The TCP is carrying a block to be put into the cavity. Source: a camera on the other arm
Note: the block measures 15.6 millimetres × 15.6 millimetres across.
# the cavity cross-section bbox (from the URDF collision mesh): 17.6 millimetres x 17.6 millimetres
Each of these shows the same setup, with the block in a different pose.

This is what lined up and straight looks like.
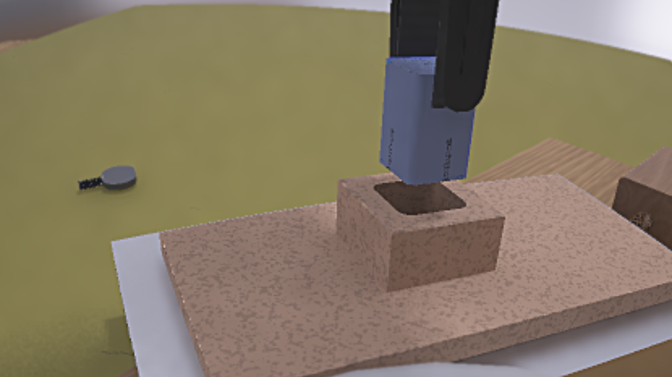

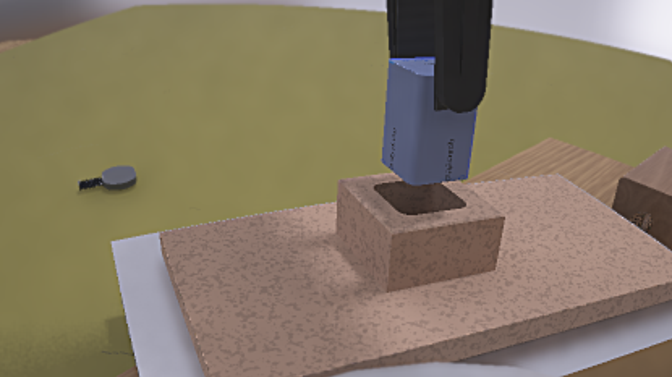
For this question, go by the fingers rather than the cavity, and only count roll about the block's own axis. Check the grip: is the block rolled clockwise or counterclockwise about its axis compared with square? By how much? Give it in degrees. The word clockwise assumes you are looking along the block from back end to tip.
0°
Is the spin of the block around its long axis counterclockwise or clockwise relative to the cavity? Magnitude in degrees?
0°
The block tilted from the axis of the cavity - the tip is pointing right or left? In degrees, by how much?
0°
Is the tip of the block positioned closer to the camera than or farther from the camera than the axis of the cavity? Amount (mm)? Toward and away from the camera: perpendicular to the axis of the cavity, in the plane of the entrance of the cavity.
Farther, 0.6 mm
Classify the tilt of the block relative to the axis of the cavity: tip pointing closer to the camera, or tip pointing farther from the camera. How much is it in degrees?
0°
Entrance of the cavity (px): (419, 195)
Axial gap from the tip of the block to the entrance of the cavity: 6.5 mm

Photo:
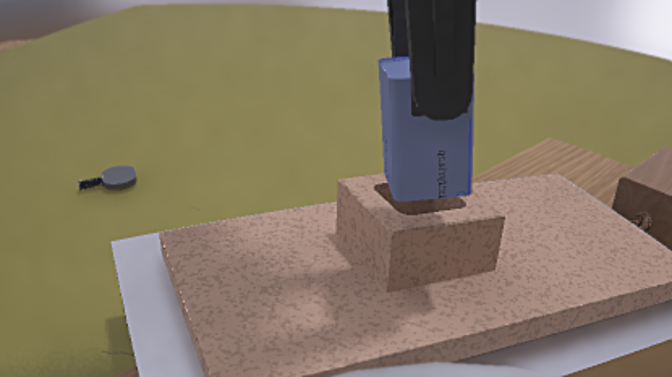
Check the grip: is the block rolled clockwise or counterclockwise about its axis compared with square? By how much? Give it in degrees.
0°
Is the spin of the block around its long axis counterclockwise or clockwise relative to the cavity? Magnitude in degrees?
Clockwise, 18°
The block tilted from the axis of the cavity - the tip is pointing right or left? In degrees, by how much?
Right, 6°
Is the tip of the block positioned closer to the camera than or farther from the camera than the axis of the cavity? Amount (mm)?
Closer, 16.1 mm
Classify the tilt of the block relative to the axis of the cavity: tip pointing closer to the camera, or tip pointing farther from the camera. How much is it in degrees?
Farther, 3°
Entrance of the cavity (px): (419, 195)
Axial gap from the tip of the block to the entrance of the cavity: 10.5 mm

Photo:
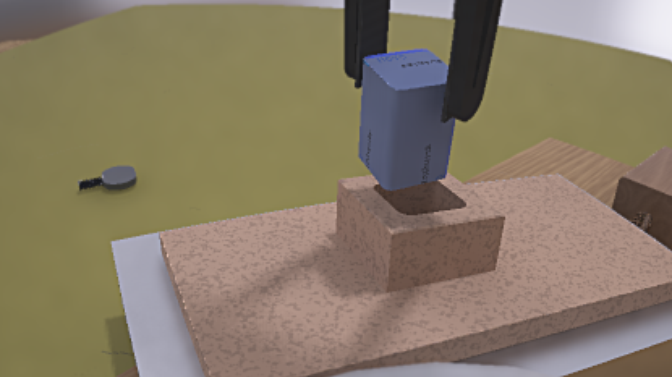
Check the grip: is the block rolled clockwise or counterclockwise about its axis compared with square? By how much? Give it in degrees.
Clockwise, 30°
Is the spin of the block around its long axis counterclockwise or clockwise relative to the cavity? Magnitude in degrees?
Counterclockwise, 1°
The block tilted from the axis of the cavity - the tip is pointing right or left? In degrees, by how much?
Left, 1°
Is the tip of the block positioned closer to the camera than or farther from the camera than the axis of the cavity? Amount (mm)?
Closer, 2.6 mm
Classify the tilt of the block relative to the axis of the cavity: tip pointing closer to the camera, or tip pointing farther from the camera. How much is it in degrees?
Farther, 13°
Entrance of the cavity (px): (419, 195)
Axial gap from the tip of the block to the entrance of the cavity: 8.2 mm

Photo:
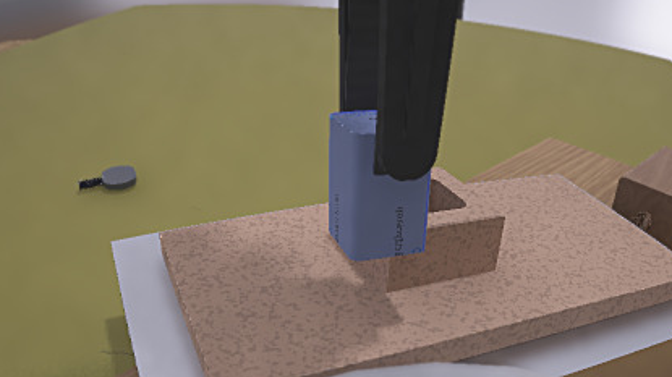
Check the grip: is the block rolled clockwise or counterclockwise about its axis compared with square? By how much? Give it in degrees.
Counterclockwise, 1°
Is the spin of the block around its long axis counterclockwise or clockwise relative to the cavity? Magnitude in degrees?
Clockwise, 4°
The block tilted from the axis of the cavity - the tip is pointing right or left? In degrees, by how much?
Right, 2°
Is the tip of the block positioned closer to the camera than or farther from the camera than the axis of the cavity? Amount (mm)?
Closer, 24.6 mm
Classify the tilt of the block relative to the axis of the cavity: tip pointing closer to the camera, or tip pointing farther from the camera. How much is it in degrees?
Closer, 3°
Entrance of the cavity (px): (419, 195)
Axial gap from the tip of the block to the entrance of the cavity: 0.7 mm

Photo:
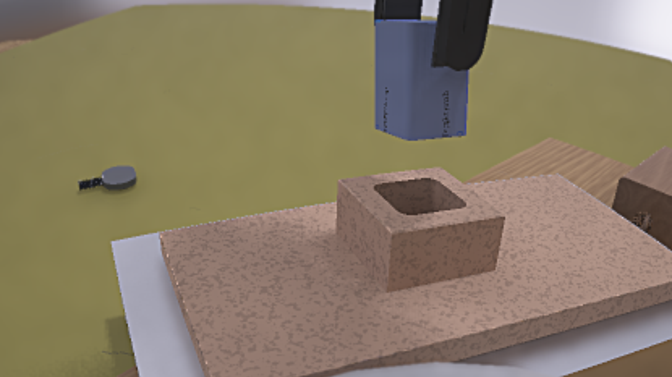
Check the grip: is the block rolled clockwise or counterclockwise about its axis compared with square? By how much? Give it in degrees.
Clockwise, 6°
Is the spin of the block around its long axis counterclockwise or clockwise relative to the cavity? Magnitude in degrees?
Counterclockwise, 3°
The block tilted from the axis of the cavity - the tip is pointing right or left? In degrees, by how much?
Right, 4°
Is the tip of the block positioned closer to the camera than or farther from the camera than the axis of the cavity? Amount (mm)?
Closer, 1.0 mm
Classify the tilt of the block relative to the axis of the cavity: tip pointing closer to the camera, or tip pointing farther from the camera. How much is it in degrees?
Closer, 7°
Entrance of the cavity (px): (419, 195)
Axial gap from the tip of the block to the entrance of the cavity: 16.1 mm

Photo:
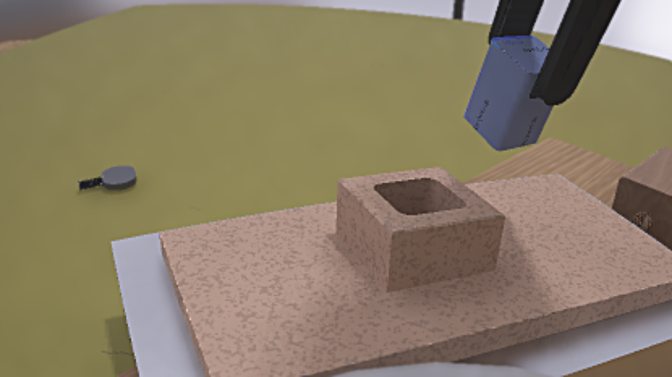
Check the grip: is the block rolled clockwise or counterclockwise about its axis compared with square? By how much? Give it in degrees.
Counterclockwise, 5°
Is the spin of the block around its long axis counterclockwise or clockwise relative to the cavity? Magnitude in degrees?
Counterclockwise, 8°
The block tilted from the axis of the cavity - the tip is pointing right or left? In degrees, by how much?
Left, 11°
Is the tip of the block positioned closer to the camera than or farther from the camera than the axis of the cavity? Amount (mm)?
Farther, 28.4 mm
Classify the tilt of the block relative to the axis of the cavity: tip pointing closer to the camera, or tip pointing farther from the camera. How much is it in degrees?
Farther, 17°
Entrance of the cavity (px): (419, 195)
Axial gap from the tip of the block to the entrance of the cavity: 10.0 mm

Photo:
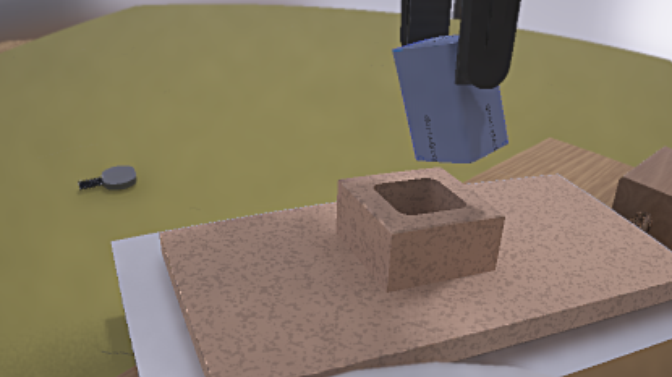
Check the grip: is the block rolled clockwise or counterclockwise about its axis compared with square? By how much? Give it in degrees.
Counterclockwise, 22°
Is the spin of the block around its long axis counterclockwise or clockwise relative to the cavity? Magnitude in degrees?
Counterclockwise, 21°
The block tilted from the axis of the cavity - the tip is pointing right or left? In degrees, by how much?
Right, 17°
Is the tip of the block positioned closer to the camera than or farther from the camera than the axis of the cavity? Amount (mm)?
Closer, 4.7 mm
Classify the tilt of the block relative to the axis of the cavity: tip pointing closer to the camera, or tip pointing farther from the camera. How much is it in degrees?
Closer, 4°
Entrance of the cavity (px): (419, 195)
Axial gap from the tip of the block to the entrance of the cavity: 14.0 mm
